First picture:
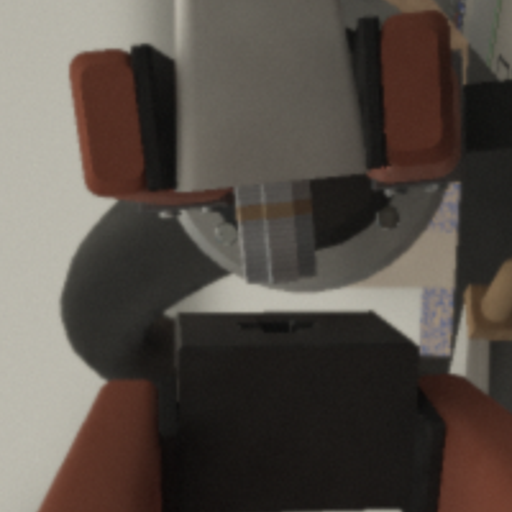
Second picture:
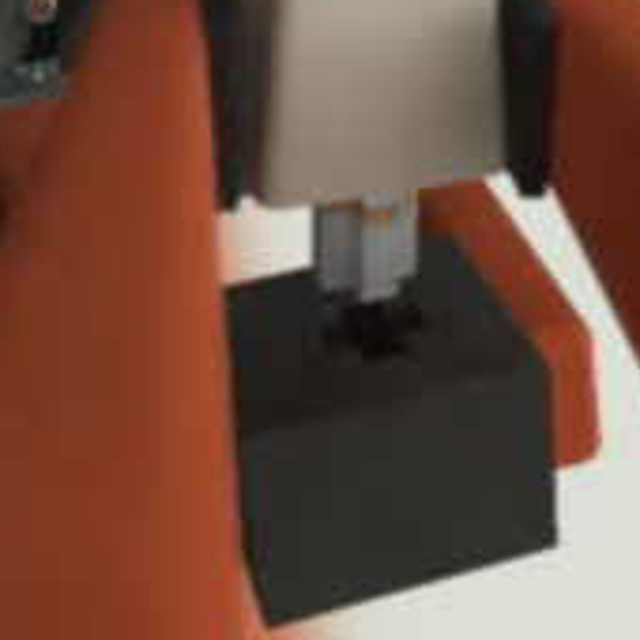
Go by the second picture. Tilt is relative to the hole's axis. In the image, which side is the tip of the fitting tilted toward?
Left

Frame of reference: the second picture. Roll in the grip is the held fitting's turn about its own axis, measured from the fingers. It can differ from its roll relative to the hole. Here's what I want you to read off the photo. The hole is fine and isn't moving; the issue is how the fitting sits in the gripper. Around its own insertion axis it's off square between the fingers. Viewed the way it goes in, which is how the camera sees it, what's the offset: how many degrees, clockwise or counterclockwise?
13 degrees counterclockwise

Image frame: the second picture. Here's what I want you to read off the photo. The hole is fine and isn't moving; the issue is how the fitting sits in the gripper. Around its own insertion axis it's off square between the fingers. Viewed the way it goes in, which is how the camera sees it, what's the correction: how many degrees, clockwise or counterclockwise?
13 degrees clockwise
